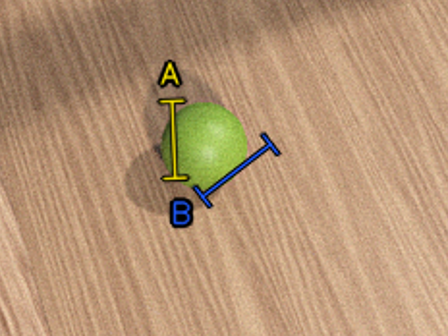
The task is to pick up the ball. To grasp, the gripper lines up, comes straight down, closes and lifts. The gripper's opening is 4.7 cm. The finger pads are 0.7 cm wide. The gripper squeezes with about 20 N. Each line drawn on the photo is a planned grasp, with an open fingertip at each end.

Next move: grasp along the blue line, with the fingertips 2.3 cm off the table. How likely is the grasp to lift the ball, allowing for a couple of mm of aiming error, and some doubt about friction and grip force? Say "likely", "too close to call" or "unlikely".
unlikely
